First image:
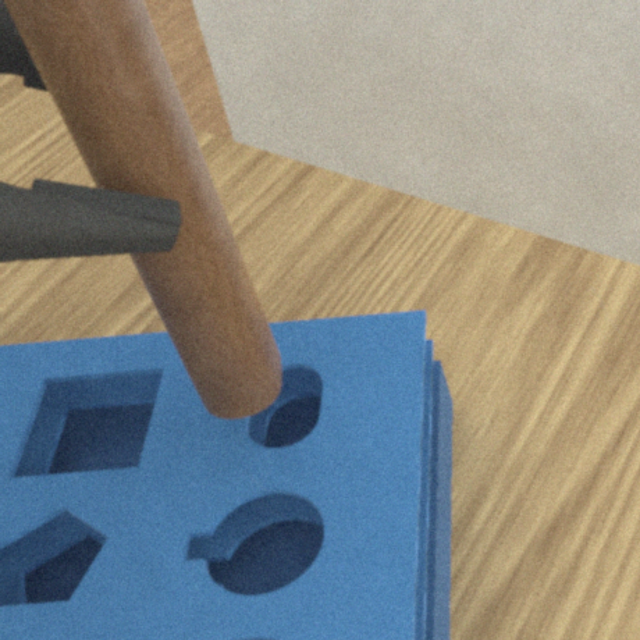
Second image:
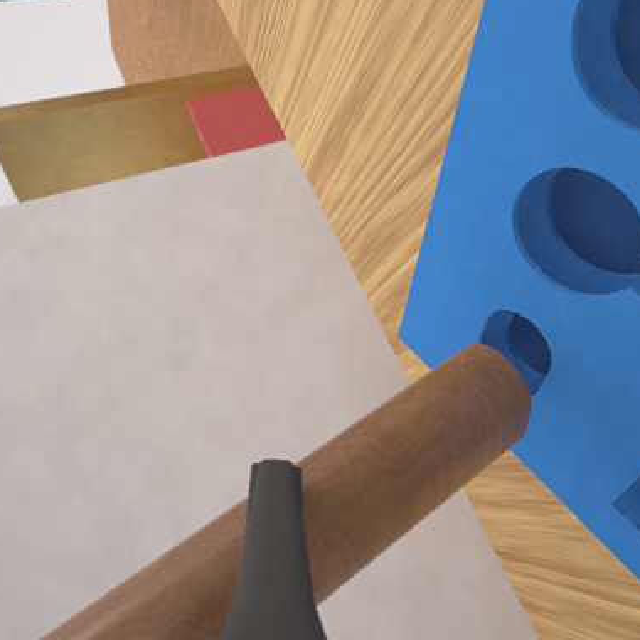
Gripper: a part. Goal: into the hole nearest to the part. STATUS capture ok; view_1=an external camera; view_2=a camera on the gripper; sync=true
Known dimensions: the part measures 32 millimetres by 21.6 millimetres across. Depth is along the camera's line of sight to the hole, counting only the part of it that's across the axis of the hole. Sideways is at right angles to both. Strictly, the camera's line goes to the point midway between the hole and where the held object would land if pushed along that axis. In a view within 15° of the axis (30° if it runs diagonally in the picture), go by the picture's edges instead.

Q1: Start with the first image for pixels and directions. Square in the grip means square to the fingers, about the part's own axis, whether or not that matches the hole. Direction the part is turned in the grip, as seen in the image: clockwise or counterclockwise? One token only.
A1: clockwise
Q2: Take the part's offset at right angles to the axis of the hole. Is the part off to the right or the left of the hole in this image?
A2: The left
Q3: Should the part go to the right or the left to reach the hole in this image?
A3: The right
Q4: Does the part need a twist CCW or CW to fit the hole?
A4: It needs a 9° twist CW.
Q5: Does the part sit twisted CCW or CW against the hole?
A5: It sits twisted 9° CCW.
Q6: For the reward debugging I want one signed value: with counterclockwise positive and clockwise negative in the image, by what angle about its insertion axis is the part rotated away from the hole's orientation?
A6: 9°
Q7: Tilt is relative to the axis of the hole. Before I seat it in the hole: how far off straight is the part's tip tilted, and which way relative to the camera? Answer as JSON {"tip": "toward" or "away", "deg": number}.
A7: {"tip": "toward", "deg": 6}
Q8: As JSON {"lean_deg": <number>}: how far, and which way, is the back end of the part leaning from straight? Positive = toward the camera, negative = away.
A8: {"lean_deg": -6}
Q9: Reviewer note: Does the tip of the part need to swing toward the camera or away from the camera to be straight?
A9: The tip needs to swing 6° away from the camera.
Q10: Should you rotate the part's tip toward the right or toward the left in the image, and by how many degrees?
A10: Toward the right, 3°
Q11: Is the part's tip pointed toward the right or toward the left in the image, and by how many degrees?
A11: Toward the left, 3°
